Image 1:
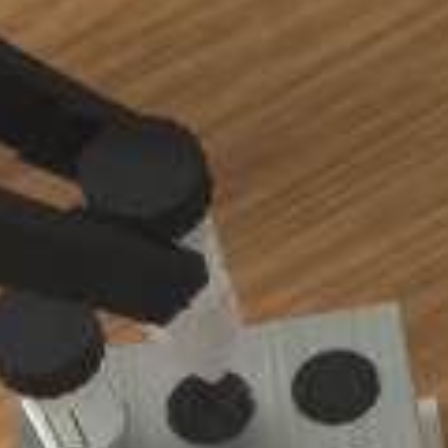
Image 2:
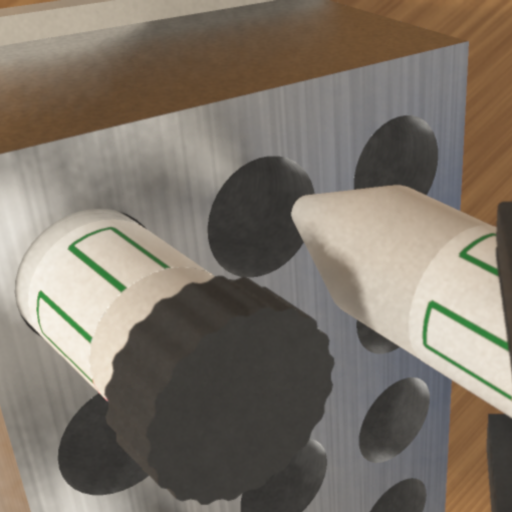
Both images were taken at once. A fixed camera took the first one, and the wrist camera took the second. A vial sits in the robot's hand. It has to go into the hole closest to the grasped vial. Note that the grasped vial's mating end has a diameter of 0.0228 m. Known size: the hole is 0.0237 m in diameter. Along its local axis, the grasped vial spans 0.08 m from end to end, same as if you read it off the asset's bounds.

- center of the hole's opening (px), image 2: [264, 218]
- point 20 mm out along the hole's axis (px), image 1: [194, 362]
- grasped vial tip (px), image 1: [212, 373]
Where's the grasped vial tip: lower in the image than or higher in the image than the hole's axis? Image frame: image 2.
higher
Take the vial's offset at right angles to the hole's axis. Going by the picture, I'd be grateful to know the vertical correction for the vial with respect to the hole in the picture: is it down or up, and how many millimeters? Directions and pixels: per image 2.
Down, 4.8 mm
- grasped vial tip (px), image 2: [304, 210]
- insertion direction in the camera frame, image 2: [-0.70, -0.39, 0.60]
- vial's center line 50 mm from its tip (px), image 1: [170, 249]
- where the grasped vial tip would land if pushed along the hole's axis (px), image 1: [219, 392]
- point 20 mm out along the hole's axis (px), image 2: [332, 257]
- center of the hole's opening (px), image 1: [210, 407]
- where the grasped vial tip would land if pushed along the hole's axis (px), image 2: [275, 194]
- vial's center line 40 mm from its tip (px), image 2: [467, 299]
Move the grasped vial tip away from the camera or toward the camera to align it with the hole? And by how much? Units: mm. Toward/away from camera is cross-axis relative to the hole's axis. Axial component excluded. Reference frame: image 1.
toward, 3.4 mm
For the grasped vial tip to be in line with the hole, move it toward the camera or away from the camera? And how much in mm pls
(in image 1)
toward, 3.4 mm
